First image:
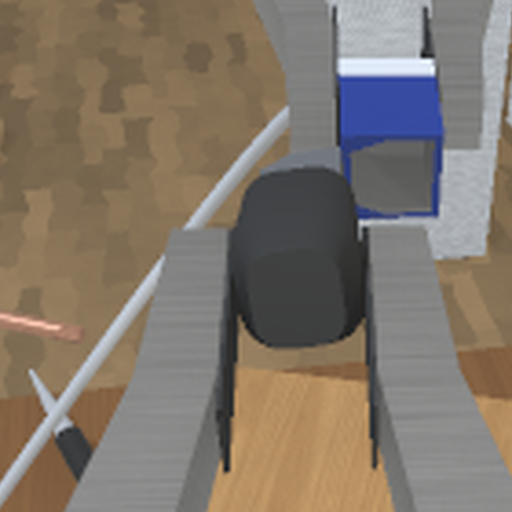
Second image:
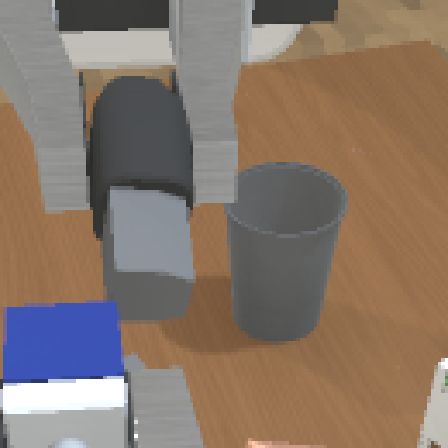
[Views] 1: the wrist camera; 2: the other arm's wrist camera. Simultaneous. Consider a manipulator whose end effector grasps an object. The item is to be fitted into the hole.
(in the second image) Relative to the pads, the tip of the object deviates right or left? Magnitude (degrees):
1° left
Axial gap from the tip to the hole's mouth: 0.79 cm
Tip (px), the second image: (150, 298)

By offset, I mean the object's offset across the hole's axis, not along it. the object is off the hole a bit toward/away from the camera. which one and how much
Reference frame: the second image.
toward, 2.5 mm

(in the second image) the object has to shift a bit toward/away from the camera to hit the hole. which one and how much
away, 2.5 mm

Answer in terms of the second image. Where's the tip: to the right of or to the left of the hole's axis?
Right

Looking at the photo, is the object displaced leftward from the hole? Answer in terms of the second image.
No
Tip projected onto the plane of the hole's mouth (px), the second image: (154, 328)
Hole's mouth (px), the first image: (391, 178)
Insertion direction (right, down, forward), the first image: [-0.06, -0.69, 0.72]

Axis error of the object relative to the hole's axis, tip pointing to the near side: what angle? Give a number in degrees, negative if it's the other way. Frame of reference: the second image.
-19

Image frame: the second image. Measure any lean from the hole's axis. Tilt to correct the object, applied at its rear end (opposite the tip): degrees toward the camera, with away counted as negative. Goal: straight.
-19°
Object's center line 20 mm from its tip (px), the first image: (302, 237)
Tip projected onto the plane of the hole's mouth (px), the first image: (306, 164)
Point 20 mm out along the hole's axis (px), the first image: (398, 256)
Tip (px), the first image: (306, 193)
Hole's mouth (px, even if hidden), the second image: (65, 348)
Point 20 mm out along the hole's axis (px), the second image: (63, 276)
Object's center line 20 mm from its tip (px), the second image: (142, 202)
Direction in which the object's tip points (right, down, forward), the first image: [-0.05, -0.42, 0.91]
